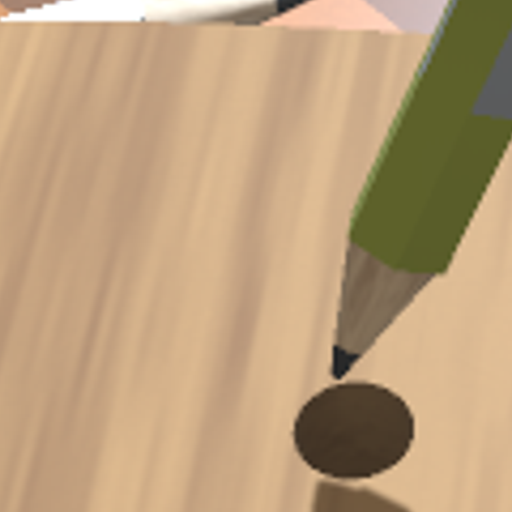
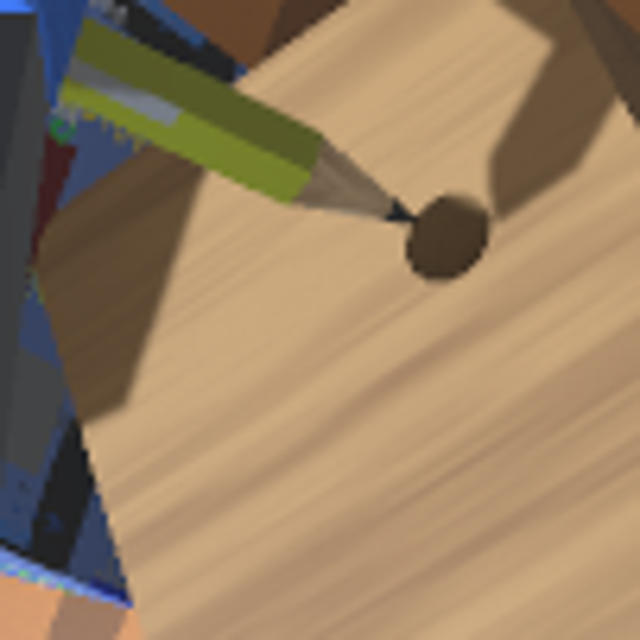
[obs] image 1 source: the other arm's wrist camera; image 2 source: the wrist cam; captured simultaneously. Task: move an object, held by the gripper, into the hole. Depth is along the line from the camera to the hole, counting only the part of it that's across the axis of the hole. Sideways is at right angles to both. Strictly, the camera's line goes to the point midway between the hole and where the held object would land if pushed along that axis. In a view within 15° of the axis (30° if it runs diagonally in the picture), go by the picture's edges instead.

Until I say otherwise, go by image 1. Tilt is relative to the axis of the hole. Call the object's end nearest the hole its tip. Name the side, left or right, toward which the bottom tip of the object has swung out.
left
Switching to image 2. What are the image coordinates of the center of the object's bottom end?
x=414, y=221
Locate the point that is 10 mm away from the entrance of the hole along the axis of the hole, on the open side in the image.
x=390, y=193
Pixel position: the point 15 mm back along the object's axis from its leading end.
x=266, y=150
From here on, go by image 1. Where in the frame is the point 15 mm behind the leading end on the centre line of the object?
x=416, y=202
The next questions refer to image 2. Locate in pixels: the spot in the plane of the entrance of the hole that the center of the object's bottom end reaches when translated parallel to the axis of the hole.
x=448, y=246
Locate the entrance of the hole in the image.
x=448, y=236
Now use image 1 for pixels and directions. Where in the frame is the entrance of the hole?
x=353, y=430
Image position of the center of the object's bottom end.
x=336, y=375
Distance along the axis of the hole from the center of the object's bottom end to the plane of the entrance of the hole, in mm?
5.9 mm
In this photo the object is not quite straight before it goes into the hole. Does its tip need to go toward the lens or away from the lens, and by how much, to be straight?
Away from the lens, 17°
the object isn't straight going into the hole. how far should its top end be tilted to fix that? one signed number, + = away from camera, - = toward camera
-17°
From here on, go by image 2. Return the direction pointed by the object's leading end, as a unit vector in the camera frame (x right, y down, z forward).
[0.85, 0.46, 0.25]
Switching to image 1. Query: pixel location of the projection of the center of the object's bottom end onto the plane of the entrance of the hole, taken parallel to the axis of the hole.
x=341, y=425
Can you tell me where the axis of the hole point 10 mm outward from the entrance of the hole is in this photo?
x=344, y=345
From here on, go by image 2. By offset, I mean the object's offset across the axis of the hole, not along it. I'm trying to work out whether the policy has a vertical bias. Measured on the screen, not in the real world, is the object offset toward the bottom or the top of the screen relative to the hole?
Bottom
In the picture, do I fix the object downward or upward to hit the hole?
Fix it upward in the picture.
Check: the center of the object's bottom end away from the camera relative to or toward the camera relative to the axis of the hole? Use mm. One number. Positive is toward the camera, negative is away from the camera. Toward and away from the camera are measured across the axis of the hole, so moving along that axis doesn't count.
0.7
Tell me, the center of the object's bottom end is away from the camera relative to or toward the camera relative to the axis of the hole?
toward
